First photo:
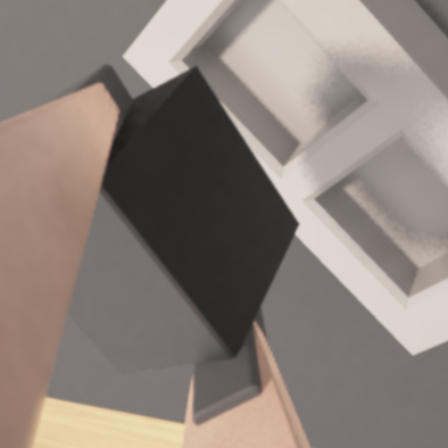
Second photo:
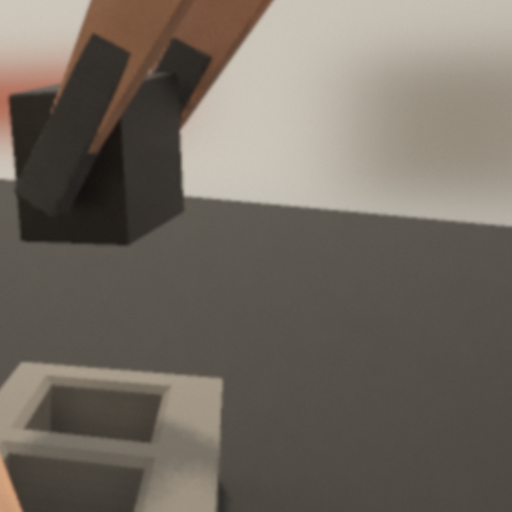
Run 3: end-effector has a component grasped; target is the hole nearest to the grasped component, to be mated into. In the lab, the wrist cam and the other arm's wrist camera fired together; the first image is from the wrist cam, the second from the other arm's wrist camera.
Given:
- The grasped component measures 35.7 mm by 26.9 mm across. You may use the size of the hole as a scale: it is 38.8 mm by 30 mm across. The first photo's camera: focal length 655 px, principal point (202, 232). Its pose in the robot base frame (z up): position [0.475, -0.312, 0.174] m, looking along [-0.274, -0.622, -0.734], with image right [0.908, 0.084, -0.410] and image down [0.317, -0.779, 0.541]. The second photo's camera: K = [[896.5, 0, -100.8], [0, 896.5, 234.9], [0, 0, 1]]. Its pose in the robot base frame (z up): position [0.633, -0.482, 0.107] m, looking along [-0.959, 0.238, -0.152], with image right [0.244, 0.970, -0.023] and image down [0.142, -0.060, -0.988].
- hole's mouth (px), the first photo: (267, 82)
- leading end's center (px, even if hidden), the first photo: (197, 168)
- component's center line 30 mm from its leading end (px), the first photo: (123, 272)
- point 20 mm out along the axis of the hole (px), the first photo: (237, 115)
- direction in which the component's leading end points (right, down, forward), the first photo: [0.39, -0.62, 0.68]
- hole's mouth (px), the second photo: (95, 405)
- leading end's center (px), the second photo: (104, 227)
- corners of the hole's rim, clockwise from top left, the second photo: (51, 377), (163, 387), (150, 440), (20, 426)
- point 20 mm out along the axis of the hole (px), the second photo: (96, 328)
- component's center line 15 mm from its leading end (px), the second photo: (100, 166)
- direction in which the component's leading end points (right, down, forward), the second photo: [0.11, 0.97, 0.20]
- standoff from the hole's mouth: 45.9 mm
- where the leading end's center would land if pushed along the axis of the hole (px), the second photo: (102, 407)
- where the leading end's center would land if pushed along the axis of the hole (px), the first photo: (275, 80)
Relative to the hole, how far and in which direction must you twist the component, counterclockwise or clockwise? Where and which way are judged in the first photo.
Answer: Twist it 16° counterclockwise.
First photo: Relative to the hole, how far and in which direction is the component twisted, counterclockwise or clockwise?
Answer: It's twisted 16° clockwise.
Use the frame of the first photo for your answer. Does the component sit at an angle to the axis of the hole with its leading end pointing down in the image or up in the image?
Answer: up
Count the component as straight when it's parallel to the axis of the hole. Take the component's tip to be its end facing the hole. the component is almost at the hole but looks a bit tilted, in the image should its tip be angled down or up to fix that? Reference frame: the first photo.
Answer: its tip should be angled down.
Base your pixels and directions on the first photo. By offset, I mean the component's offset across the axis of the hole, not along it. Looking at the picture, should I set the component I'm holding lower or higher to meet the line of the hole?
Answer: lower
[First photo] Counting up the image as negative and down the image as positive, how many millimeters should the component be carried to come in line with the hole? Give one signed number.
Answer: +0.8 mm
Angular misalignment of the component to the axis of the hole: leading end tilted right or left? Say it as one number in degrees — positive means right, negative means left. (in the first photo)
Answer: -1
